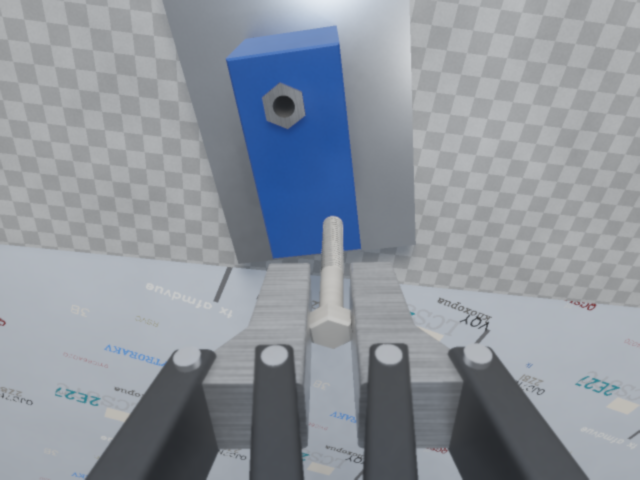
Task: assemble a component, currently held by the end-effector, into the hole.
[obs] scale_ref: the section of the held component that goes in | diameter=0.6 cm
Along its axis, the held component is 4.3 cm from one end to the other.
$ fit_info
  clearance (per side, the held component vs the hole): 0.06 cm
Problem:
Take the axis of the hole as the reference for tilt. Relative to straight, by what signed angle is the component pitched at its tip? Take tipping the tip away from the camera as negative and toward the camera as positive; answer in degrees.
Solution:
+3.8°
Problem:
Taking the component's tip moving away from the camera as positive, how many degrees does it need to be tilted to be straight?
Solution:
3.8°
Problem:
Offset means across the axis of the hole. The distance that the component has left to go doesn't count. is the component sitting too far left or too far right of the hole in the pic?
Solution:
too far right
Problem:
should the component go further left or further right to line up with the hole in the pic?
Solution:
further left
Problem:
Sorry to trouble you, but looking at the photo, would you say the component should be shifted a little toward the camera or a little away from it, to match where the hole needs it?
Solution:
toward
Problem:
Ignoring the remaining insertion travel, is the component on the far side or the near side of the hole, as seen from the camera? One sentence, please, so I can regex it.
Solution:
It is on the far side.
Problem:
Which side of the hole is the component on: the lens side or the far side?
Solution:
the far side
